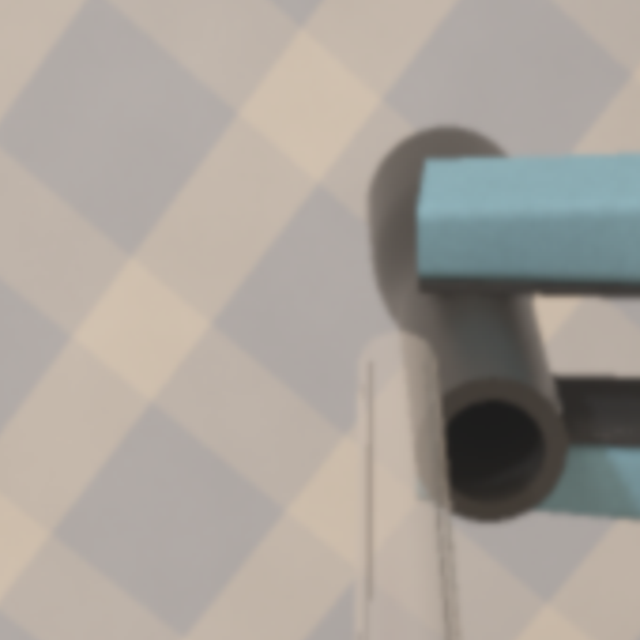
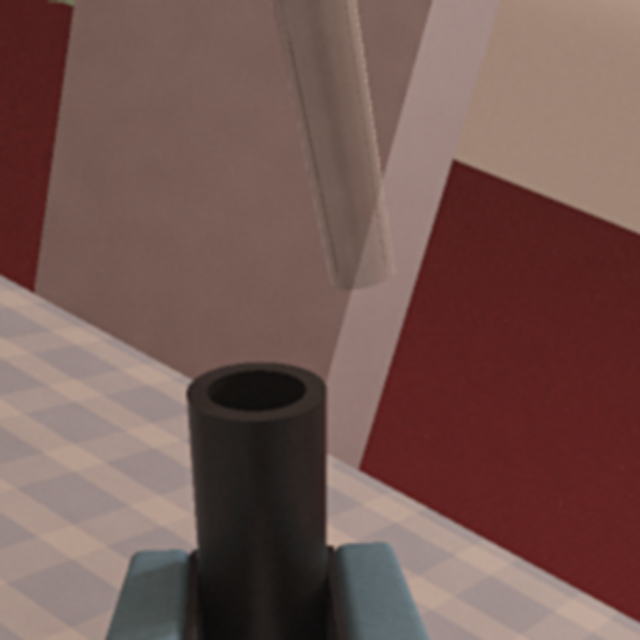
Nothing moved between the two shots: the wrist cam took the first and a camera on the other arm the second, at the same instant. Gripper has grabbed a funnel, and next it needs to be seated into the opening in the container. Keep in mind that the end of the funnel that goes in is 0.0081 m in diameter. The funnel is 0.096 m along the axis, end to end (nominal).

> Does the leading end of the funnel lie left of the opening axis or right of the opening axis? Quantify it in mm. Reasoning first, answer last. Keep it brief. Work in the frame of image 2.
Leading end at (362, 277), opening at (256, 390)
Gap along the axis ≈ 7.9 mm
Pushed straight in, it lands at (361, 351)
Its miss has a component of 105.4 px right
Scale that way ≈ 9.9 px/mm
Offset = 105.4 / 9.9 = 10.6 mm
Final answer: Right, 10.6 mm
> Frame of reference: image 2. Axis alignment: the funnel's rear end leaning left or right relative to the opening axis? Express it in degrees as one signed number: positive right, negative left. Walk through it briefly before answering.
Leading end at (362, 277)
20 mm back along its center line: (325, 65)
If it were straight, that would be at (366, 61)
The difference has a component of 41.2 px left
At about 10.97 px/mm, that's 41.2 / 10.97 = 3.8 mm
Its rear end leans asin(3.8 / 20) = 11° that way, so its leading end points right
Final answer: -11
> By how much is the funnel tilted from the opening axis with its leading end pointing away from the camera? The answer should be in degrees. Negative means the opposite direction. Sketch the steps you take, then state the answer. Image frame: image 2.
If it were straight, the funnel would be seen about 71° from end-on
It's seen about 71° from end-on
Its rear end leans 71 - 71 = 0°
Final answer: 0
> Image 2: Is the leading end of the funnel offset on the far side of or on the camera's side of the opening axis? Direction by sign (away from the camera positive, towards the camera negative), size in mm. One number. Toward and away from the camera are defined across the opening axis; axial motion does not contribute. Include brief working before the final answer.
Image 2: leading end at (362, 277), opening at (256, 390)
Image 1: leading end at (397, 366), opening at (491, 451)
Let g be the gap along the axis, d the offset away from image 2's camera, and s the offset to the right in image 2
s ≈ 10.6 mm
In image 2 it looks 10.8 mm out along the axis: 0.91 g + 0.41 d - 0.02 s = 10.8
In image 1 it looks -6.4 mm across the axis (right is positive): -0.97 d + 0.24 s = -6.4
Solving: g = 7.9 mm, d = 9.2 mm
Final answer: 9.2
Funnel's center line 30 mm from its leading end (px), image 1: (406, 586)
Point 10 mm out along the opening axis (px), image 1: (499, 498)
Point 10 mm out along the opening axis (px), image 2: (252, 290)
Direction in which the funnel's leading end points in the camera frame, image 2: [0.20, 0.81, 0.55]
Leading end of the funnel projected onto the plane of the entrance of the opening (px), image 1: (393, 331)
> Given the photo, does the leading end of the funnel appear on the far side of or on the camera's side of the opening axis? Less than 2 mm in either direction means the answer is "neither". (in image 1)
Camera's side
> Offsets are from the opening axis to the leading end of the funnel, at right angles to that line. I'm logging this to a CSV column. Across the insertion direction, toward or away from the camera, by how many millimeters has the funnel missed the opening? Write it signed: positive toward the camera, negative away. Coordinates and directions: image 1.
12.3
